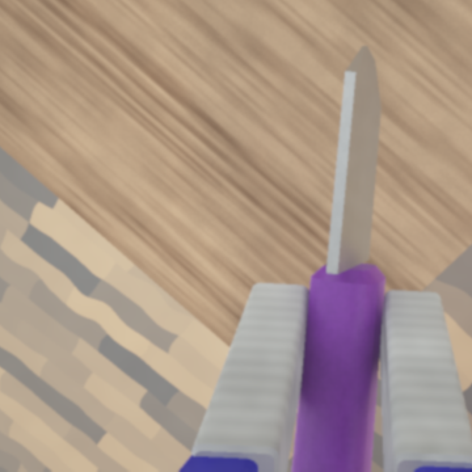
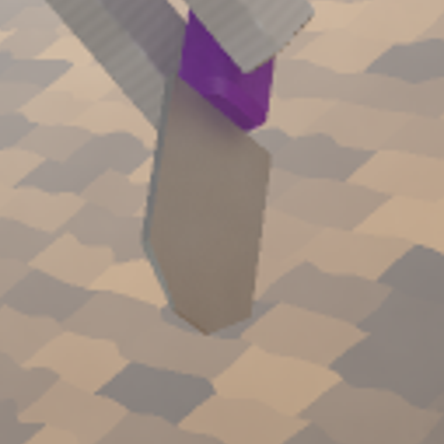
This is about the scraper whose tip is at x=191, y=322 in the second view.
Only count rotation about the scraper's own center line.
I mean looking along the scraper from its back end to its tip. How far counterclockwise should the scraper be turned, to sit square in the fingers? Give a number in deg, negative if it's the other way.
-13.1

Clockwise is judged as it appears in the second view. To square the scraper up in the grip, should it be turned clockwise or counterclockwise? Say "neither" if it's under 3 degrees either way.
counterclockwise

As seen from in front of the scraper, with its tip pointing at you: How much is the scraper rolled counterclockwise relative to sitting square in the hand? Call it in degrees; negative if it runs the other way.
-13.1

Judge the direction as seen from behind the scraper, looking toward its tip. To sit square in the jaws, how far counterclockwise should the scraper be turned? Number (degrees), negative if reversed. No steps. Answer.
-13.1
